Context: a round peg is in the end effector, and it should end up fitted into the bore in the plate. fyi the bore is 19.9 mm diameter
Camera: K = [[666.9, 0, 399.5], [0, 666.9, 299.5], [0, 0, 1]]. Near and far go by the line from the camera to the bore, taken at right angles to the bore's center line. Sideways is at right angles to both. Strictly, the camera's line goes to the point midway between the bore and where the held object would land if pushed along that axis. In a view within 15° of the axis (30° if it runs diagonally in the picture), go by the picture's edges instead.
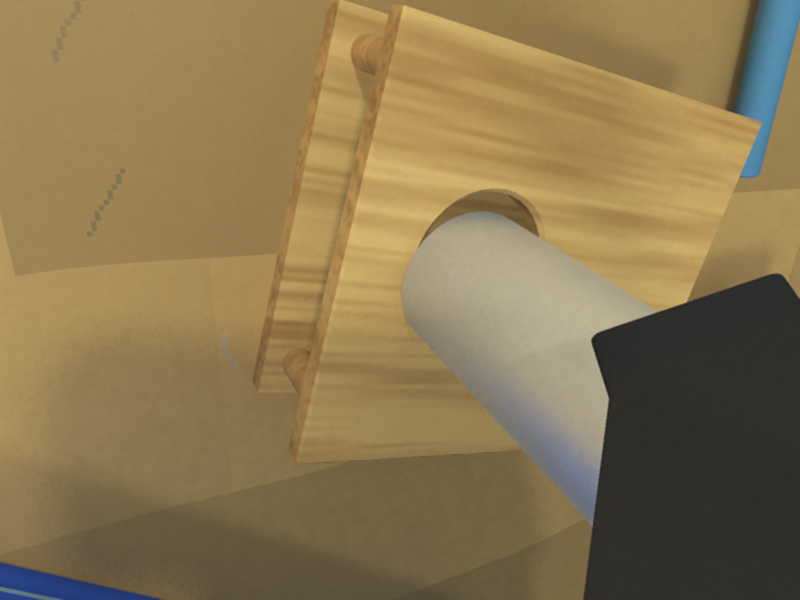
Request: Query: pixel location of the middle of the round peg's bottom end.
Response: [468, 281]

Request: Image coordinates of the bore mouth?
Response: [481, 265]

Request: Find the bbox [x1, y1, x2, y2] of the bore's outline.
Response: [416, 193, 542, 331]

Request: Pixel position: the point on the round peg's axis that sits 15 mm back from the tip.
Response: [532, 334]

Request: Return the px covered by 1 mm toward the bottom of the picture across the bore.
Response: 7.5

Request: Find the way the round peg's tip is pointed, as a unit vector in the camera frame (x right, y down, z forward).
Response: [-0.41, -0.44, 0.80]

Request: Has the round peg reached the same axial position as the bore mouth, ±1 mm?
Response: yes

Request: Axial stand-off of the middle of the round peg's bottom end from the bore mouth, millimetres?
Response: 0.6 mm

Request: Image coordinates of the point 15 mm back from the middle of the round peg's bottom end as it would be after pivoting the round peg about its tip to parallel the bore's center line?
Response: [535, 329]

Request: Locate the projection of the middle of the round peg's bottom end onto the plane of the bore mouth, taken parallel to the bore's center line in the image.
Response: [465, 279]

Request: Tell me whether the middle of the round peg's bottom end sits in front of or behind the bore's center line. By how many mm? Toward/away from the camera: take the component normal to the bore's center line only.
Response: 0.8 mm in front

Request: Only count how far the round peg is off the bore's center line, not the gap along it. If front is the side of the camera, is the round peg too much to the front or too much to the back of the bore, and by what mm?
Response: Too much to the front, 0.8 mm.

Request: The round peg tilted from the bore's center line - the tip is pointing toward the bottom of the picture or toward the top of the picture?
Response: up
